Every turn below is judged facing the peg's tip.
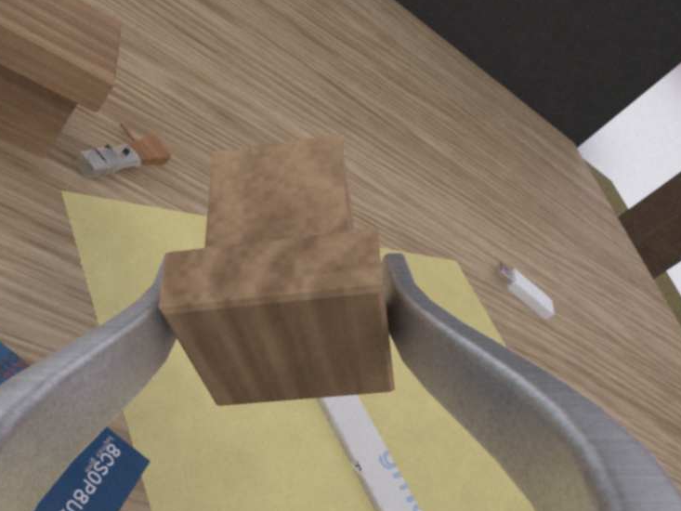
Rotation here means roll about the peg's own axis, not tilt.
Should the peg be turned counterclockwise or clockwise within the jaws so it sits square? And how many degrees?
Counterclockwise, 10°
